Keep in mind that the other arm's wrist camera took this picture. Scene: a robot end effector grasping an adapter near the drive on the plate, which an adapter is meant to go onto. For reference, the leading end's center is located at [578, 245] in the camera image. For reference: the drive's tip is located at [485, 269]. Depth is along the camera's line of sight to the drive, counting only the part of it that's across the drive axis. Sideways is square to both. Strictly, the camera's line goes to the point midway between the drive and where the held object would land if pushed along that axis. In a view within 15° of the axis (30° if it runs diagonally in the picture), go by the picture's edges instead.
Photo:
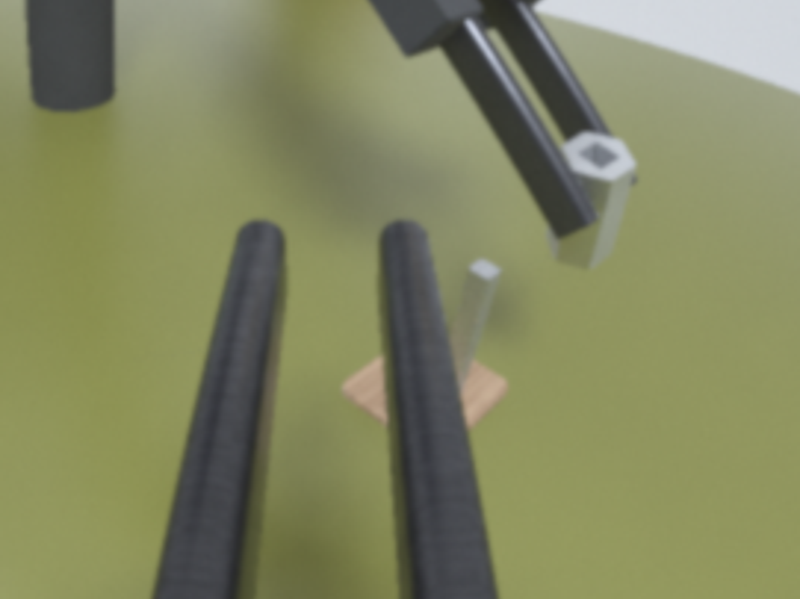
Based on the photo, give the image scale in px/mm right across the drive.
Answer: 2.6
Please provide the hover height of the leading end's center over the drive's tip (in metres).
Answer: 0.0266
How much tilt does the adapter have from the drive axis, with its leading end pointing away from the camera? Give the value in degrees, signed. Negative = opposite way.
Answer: 15.7
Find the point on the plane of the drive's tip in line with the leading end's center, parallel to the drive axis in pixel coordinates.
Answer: [556, 306]
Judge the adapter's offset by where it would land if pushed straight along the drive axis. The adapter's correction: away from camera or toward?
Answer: Away from the camera.
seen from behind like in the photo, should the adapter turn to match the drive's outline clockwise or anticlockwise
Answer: anticlockwise
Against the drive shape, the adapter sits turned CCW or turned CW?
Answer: CW
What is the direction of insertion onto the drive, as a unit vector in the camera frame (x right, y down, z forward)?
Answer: [-0.11, 0.86, 0.50]
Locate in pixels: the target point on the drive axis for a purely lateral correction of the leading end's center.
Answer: [501, 209]
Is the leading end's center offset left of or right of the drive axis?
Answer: right
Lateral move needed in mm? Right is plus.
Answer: -29.8 mm
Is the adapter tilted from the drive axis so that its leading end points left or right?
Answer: right
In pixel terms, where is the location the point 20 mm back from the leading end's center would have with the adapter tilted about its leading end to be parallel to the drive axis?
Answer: [595, 195]
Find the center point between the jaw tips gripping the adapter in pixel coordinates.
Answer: [599, 208]
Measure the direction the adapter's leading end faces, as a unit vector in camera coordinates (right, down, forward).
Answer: [0.08, 0.73, 0.68]
